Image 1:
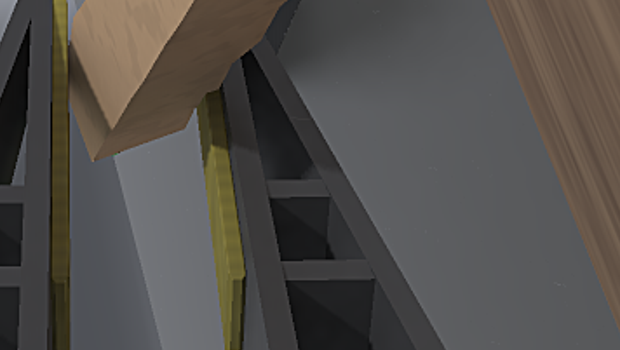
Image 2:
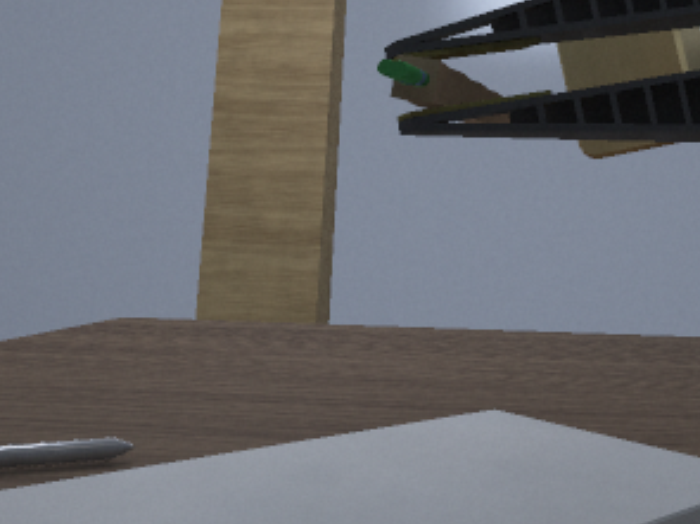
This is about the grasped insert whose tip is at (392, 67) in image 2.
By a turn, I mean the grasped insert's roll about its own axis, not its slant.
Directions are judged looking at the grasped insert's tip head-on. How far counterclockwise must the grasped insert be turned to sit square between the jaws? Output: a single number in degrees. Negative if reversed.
19
